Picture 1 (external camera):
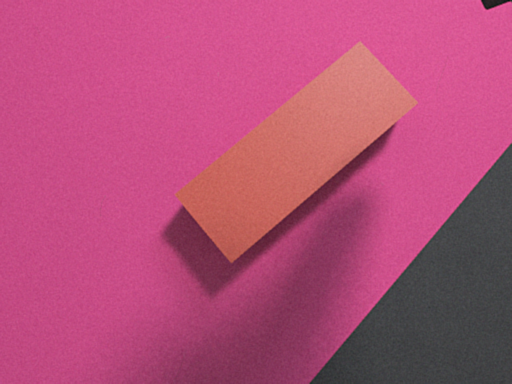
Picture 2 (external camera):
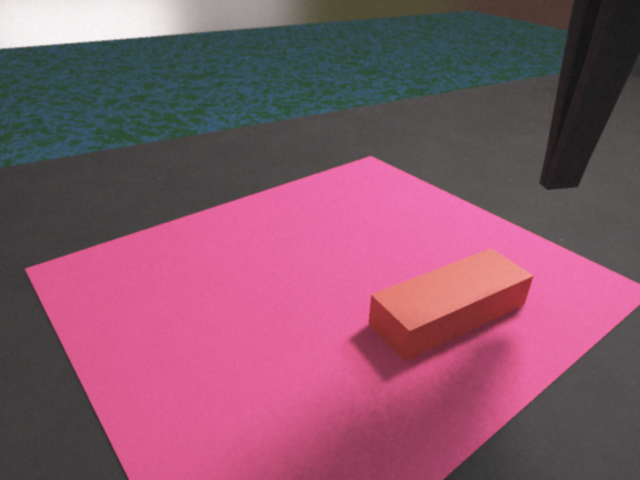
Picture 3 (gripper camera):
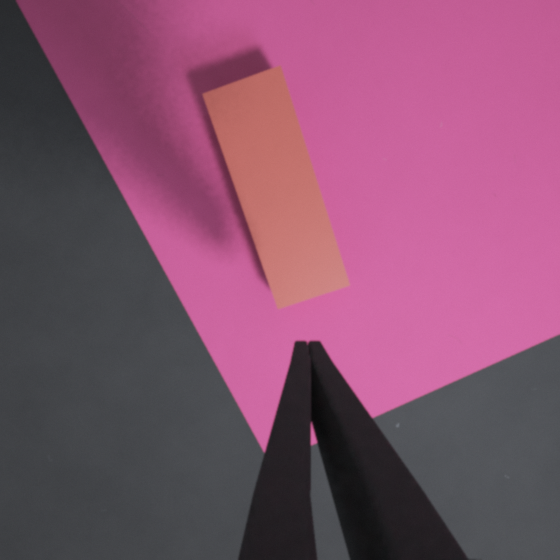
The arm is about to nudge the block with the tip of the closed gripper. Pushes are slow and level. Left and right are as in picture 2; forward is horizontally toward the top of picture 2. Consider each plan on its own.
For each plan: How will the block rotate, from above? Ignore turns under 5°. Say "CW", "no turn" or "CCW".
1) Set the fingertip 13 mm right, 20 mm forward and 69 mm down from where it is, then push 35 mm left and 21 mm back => no turn
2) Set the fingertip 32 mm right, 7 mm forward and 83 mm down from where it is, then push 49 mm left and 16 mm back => no turn
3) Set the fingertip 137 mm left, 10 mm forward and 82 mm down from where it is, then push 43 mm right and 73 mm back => CCW
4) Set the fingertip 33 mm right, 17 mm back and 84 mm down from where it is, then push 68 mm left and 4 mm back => CCW
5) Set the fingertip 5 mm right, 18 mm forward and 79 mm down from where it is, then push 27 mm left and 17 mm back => no turn
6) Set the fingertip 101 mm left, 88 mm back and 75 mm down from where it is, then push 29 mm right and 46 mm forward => CW
